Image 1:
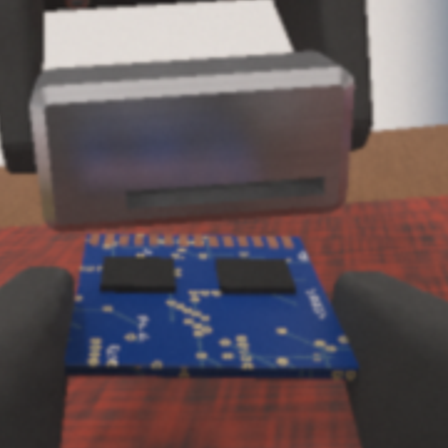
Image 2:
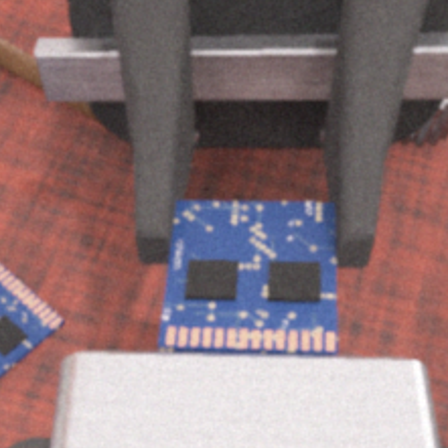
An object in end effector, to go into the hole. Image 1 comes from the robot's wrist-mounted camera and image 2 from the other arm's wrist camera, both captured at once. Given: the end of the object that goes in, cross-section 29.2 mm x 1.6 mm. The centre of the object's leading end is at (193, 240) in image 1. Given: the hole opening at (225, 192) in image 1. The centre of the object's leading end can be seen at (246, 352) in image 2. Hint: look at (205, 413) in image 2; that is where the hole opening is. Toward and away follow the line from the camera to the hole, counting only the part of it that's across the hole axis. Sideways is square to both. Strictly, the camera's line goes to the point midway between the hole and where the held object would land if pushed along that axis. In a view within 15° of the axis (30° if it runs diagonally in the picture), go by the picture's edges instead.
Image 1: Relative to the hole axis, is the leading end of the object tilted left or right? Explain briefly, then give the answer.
Leading end at (193, 240)
30 mm back along its center line: (208, 351)
If it were straight, that would be at (227, 351)
The difference has a component of 17.7 px left
At about 9.65 px/mm, that's 17.7 / 9.65 = 1.8 mm
Its rear end leans asin(1.8 / 30) = 3° that way, so its leading end points right
Final answer: Right

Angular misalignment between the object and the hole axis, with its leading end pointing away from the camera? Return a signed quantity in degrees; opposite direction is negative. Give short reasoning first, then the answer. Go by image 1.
If it were straight, the object would be seen about 24° from end-on
It's seen about 23° from end-on
Its rear end leans 24 - 23 = 1° toward the camera, so its leading end points away from the camera
Final answer: 1

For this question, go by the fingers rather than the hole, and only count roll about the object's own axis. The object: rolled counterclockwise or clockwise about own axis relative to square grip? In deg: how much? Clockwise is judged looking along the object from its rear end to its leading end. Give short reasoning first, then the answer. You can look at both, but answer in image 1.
Across its leading end, its midline runs from (87, 238) to (298, 241)
Square in the fingers, that would run from (87, 238) to (298, 241)
So it's rolled about 0°
Final answer: 0°

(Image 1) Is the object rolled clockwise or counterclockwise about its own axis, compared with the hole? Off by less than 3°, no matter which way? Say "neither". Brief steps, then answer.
Across its leading end, its midline runs from (87, 238) to (298, 241)
Matched to the hole, that would run from (87, 245) to (299, 234)
So it's rolled about 4° clockwise
Final answer: Clockwise

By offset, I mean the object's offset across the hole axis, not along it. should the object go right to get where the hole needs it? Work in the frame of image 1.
yes

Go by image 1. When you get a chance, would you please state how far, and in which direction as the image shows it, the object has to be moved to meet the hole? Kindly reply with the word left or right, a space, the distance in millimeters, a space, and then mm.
right 6.9 mm

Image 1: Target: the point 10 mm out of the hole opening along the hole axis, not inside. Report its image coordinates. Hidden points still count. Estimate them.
(237, 216)

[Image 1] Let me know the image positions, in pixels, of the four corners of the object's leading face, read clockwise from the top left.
(87, 233), (299, 236), (298, 246), (87, 243)

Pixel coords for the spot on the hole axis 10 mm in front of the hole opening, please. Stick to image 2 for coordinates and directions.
(206, 359)

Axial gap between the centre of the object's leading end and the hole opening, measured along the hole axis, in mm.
13.0 mm

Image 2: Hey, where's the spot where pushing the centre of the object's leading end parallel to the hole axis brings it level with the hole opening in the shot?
(248, 420)

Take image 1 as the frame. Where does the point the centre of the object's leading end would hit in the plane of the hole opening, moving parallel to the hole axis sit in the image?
(182, 207)

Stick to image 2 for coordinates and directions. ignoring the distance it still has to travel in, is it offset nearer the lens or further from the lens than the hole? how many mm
further from the lens, 2.3 mm

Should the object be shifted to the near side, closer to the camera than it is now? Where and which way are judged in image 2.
Yes
